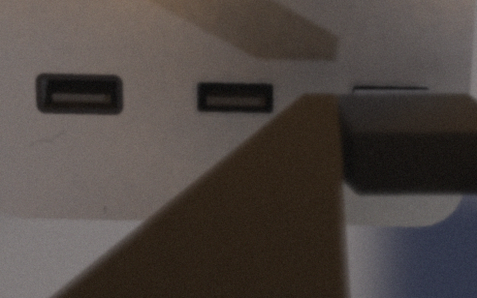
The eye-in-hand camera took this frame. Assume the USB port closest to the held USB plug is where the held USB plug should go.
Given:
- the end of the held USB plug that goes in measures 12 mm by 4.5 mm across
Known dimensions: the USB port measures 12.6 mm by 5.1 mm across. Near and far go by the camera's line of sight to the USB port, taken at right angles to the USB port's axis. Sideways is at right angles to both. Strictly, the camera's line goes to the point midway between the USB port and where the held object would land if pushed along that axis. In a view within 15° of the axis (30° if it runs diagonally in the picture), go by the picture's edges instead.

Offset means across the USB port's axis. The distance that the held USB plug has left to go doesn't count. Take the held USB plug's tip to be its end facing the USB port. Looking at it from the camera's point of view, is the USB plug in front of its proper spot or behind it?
front
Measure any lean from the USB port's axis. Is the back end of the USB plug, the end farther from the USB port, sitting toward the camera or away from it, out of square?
Toward the camera
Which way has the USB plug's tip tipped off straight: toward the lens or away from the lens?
Away from the lens, by 3°.
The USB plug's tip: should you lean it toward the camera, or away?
toward
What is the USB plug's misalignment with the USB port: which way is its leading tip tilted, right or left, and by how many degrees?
Left, 2 degrees
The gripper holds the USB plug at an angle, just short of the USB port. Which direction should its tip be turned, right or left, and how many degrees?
Right, 2 degrees
